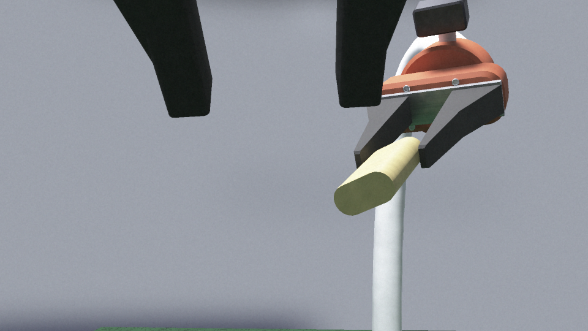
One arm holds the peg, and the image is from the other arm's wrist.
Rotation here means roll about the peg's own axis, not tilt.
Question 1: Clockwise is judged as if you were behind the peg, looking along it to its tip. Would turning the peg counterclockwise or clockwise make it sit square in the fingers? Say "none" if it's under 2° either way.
Counterclockwise
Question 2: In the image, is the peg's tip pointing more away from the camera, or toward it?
Toward
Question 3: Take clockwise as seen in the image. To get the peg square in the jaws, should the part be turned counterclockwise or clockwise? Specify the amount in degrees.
Clockwise, 21°
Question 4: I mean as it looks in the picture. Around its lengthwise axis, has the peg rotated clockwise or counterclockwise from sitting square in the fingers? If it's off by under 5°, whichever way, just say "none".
Counterclockwise
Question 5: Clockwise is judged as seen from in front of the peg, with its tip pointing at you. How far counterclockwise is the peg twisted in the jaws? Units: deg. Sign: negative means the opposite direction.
21
